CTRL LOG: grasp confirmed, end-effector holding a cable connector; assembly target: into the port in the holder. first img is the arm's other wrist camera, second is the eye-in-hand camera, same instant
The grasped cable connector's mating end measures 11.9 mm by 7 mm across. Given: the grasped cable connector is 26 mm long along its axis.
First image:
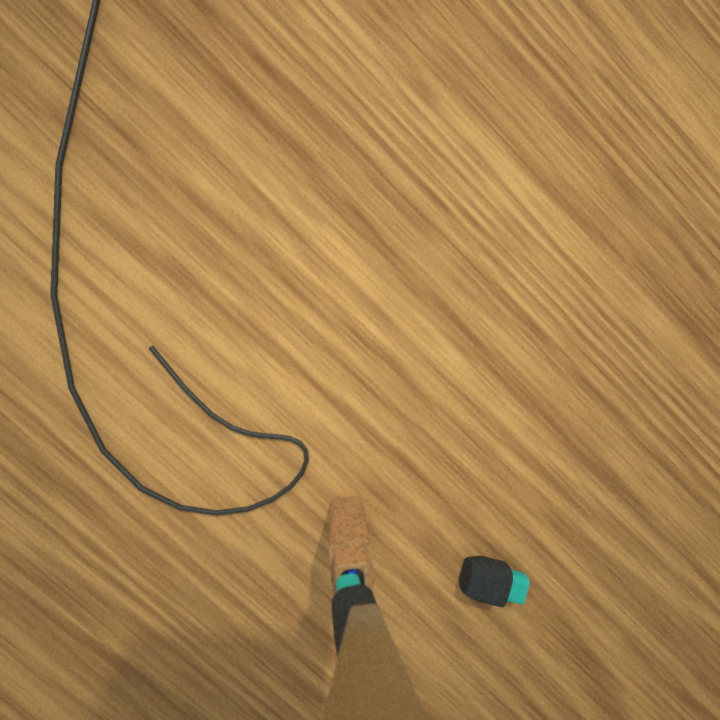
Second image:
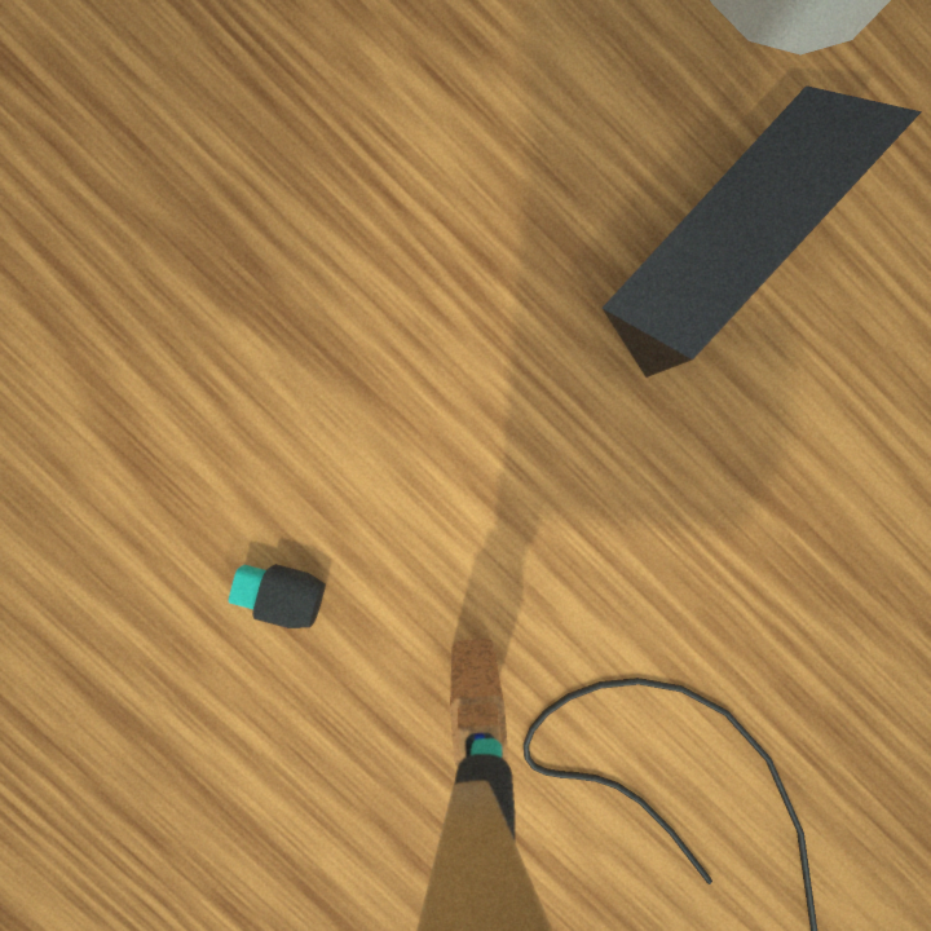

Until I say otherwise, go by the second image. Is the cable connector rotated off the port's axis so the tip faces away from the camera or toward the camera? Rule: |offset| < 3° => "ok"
ok

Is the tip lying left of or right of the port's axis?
right

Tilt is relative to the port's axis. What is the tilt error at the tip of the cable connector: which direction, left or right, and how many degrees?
Right, 7°
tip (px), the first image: (348,593)
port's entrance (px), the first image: (353,588)
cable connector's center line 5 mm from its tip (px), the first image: (351,604)
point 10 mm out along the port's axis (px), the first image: (354,612)
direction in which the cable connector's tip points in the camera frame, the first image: [-0.19, -0.02, 0.98]
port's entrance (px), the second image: (481,757)
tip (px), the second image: (488,763)
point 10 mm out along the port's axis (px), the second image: (483,788)
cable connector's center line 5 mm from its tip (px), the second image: (486,778)
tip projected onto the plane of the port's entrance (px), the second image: (487,757)
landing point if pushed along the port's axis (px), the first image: (348,588)
